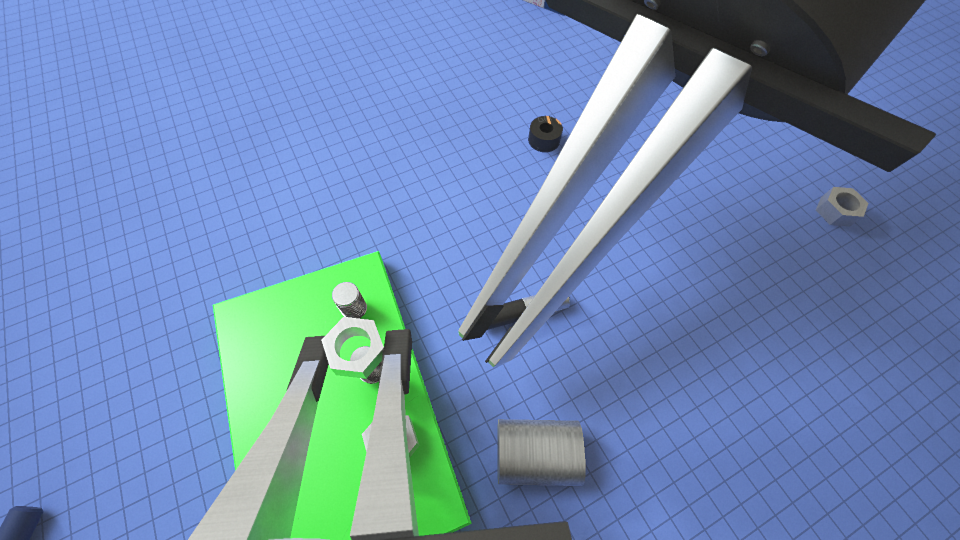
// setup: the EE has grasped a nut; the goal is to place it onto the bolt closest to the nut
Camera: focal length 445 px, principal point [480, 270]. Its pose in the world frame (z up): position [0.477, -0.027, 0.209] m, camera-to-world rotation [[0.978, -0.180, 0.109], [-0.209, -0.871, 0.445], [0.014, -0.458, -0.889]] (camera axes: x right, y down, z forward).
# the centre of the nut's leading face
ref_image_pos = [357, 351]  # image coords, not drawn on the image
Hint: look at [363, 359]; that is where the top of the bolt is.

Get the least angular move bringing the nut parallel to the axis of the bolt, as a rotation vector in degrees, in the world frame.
[-1, -4, 0]
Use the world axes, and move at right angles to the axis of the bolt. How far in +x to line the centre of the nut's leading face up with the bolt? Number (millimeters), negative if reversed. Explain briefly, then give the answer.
Move right ≈ -0.9 mm, along [0.98, -0.21, 0.00]
Move down in the image ≈ -1.3 mm, along [-0.21, -0.98, 0.00]
x: -0.9 × 0.98 + -1.3 × -0.21 = -0.6 mm
=> -0.6
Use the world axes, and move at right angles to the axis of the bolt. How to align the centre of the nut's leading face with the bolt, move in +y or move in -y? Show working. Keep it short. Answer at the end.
Move right ≈ -0.9 mm, along [0.98, -0.21, 0.00]
Move down in the image ≈ -1.3 mm, along [-0.21, -0.98, 0.00]
y: -0.9 × -0.21 + -1.3 × -0.98 = 1.5 mm
=> +y
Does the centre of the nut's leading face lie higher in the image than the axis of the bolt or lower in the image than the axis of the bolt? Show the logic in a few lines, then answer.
Bottom at [357, 351], bolt at [363, 359]
Gap along the axis ≈ 14.8 mm
Pushed straight on, it lands at [365, 362]
Its miss has a component of 3.1 px down in the image
Scale that way ≈ 2.43 px/mm
Offset = 3.1 / 2.43 = 1.3 mm
=> Lower
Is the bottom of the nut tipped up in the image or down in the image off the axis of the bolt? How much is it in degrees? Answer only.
1° up
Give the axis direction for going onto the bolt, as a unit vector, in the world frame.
[0.00, 0.00, -1.00]
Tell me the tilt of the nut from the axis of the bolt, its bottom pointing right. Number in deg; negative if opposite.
-4
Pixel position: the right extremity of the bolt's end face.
[377, 359]
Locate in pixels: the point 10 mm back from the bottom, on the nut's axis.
[352, 343]
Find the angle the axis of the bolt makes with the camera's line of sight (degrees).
21
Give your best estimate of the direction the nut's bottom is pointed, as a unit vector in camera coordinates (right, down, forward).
[-0.09, 0.45, 0.89]
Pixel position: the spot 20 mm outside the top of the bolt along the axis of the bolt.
[352, 344]
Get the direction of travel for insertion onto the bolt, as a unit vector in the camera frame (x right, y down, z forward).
[-0.01, 0.46, 0.89]
